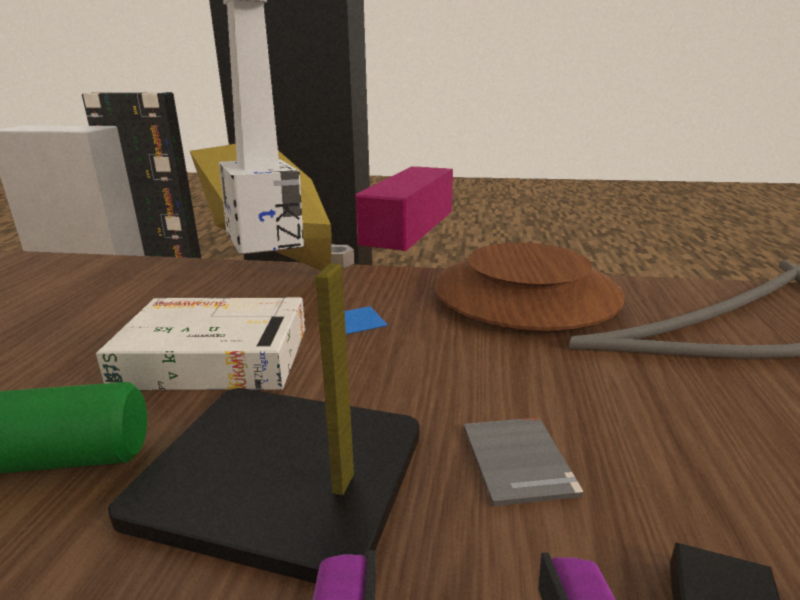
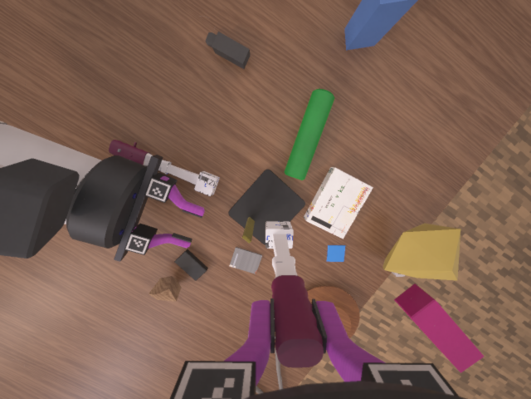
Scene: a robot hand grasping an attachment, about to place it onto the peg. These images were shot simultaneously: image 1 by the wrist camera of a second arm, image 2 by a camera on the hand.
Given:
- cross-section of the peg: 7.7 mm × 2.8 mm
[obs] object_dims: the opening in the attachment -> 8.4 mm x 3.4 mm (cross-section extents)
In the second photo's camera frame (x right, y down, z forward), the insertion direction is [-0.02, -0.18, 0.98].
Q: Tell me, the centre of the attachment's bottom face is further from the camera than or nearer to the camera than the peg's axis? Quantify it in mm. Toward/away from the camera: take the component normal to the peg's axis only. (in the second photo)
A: nearer, 9 mm
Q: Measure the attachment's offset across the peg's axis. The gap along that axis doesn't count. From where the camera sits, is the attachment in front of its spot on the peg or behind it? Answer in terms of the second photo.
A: in front
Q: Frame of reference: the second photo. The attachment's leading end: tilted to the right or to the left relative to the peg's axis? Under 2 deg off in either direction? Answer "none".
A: none
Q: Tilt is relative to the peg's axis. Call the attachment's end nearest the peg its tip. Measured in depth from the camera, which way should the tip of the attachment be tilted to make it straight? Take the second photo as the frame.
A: Away from the camera
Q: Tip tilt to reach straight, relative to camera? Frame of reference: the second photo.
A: 2° away from the camera.
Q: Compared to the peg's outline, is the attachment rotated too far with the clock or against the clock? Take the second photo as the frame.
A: against
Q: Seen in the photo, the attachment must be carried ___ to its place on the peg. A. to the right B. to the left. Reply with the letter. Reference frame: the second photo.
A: B
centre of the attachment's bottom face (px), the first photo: [263, 239]
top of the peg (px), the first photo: [328, 268]
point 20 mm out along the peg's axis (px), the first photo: [322, 172]
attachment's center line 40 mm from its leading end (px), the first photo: [249, 58]
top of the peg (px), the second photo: [246, 239]
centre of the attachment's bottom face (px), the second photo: [277, 230]
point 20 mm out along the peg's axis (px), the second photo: [244, 249]
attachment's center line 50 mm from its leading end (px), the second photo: [283, 261]
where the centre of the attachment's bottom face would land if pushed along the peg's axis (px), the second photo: [277, 230]
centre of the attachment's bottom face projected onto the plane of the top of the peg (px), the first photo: [263, 241]
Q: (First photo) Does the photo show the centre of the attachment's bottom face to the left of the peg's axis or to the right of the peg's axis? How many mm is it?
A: left, 14 mm
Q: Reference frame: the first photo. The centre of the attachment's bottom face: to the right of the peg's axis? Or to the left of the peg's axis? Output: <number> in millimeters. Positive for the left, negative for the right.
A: 14
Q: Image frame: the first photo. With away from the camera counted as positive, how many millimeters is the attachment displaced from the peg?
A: 22 mm
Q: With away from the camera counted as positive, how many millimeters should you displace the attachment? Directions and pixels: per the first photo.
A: -22 mm
